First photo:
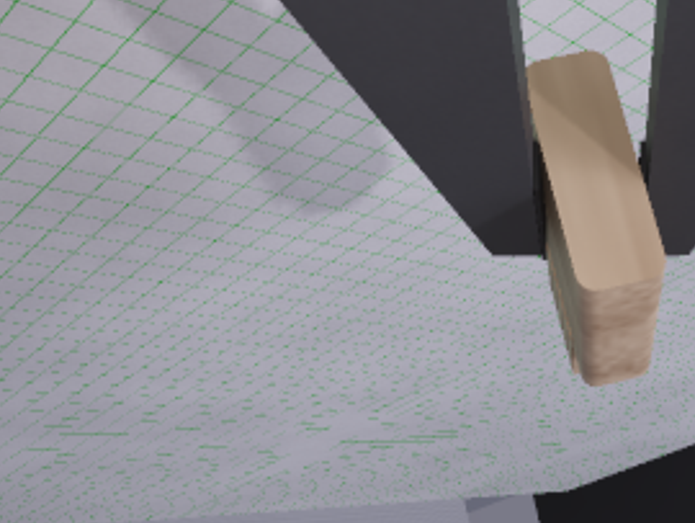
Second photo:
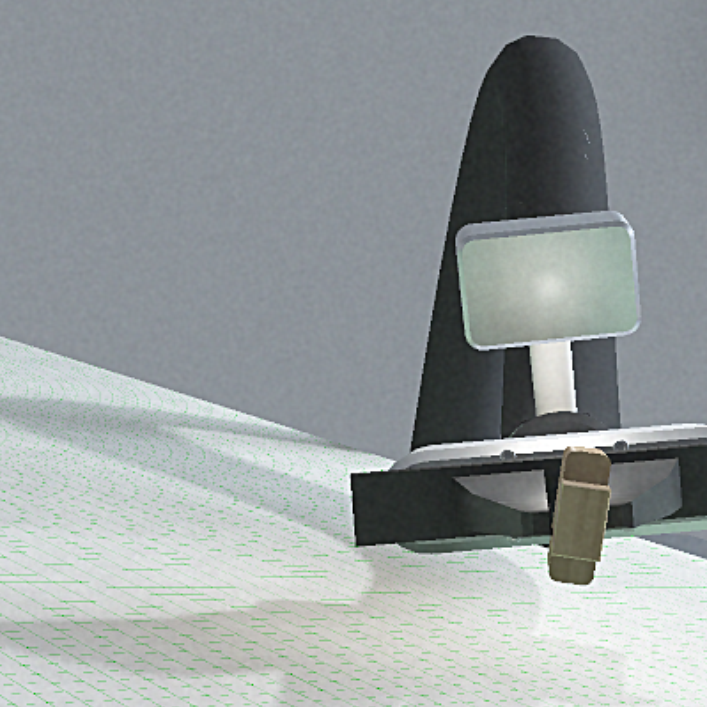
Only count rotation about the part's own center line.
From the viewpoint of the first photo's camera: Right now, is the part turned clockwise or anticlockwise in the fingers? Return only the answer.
Anticlockwise
